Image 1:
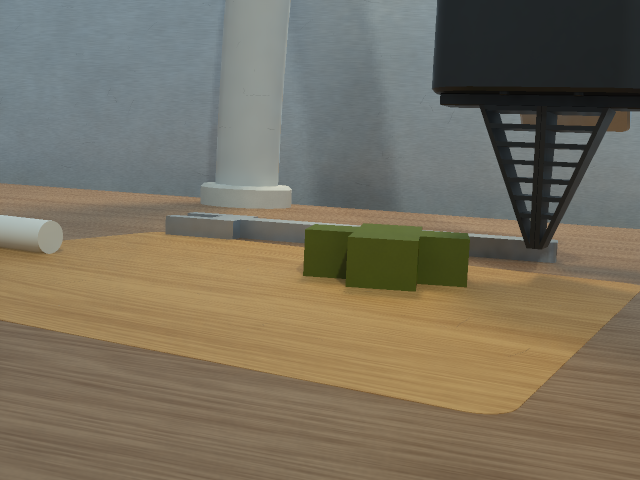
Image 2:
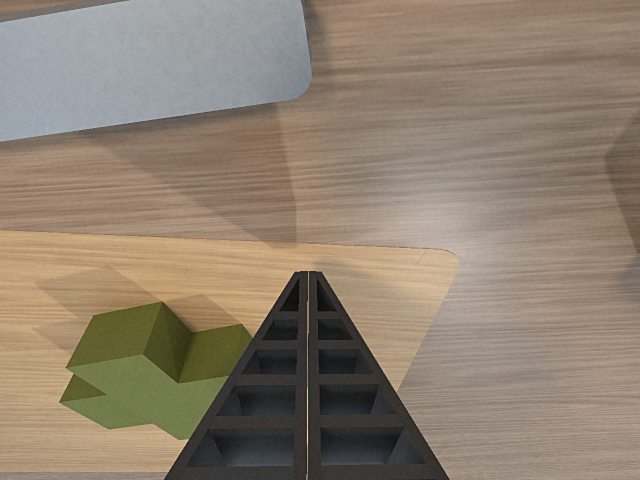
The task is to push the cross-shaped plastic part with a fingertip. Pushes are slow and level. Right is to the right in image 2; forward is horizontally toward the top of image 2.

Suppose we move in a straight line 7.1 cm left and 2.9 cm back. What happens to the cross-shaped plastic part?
It slides, and turns counterclockwise by about 30° (seen from above).

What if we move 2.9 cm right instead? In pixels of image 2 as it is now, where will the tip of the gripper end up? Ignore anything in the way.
[405, 288]
